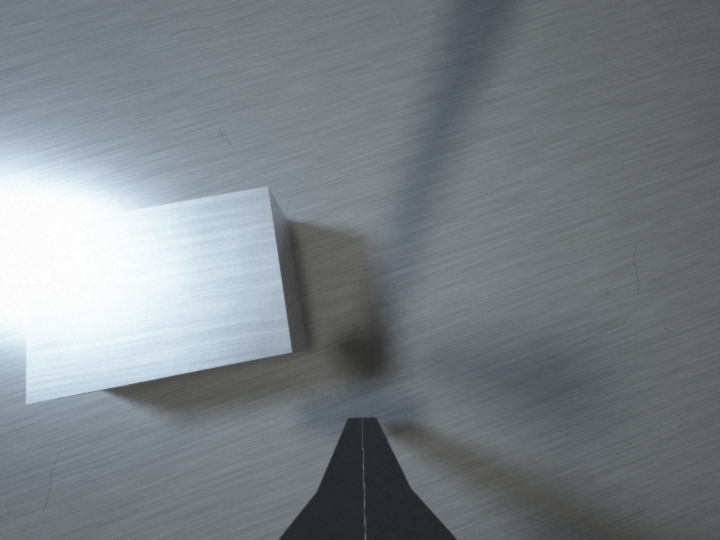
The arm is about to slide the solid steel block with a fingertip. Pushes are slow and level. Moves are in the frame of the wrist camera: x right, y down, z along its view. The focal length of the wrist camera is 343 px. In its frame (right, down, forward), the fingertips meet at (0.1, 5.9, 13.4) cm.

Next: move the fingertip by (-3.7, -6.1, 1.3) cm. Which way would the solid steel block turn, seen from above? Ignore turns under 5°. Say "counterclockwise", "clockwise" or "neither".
counterclockwise

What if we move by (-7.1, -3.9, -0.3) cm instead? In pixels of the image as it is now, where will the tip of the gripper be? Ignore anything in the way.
(177, 322)

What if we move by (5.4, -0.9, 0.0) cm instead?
(499, 398)

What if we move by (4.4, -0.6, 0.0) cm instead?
(475, 407)
